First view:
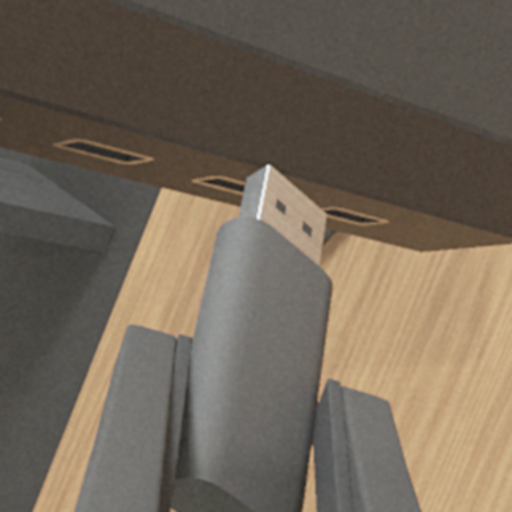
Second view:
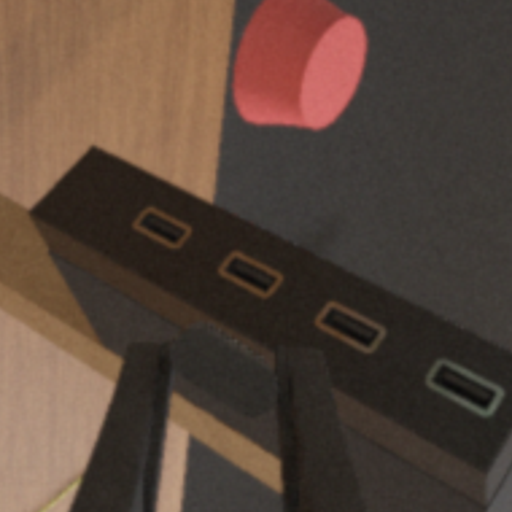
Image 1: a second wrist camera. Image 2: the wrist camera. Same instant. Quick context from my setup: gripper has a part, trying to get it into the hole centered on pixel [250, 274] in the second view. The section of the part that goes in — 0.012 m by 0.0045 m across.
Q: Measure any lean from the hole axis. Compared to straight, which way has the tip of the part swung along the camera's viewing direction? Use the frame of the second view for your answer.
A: Away from the camera
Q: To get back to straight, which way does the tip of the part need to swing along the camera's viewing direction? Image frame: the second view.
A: Toward the camera
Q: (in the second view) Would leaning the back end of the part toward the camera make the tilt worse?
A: Yes
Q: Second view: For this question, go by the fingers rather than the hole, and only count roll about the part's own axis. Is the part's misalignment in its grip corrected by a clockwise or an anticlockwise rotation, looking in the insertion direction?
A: Anticlockwise
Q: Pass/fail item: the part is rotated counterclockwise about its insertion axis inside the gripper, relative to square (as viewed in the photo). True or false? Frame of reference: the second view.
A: False
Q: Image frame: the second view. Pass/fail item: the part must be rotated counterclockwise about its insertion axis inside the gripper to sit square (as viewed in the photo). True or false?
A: True
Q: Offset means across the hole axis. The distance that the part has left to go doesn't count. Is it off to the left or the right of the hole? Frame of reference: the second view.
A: left
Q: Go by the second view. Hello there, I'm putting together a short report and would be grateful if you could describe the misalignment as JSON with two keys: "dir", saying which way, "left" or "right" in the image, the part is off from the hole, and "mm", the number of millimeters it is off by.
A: {"dir": "left", "mm": 10.9}
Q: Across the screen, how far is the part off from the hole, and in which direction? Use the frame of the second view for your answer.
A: 10.9 mm to the left
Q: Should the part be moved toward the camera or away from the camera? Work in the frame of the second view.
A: away from the camera
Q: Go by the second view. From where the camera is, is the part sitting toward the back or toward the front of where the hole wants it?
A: front
